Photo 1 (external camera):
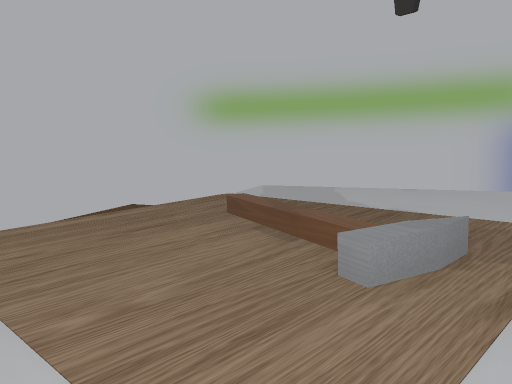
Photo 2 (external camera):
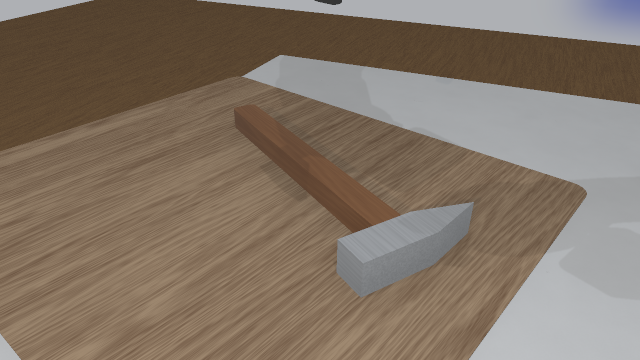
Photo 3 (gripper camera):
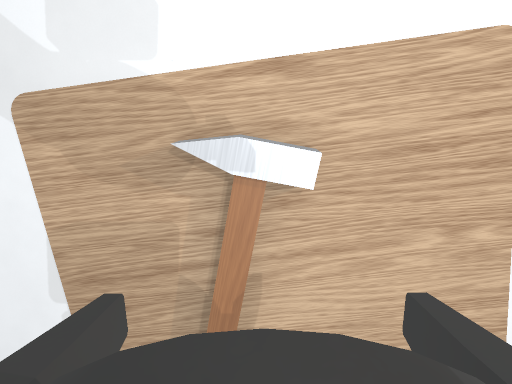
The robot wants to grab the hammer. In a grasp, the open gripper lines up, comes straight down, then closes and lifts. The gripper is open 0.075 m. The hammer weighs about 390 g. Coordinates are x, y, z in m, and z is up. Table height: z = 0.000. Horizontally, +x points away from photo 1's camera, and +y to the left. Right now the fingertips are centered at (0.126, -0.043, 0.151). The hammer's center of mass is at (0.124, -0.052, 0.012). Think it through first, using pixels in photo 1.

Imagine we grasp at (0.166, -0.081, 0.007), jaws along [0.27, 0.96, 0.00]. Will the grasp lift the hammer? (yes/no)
Open fingertips: (352, 230) and (464, 234)
Their height above the table: 0.007 m
Way in: a finger hits the hammer at (349, 217).
Answer: no
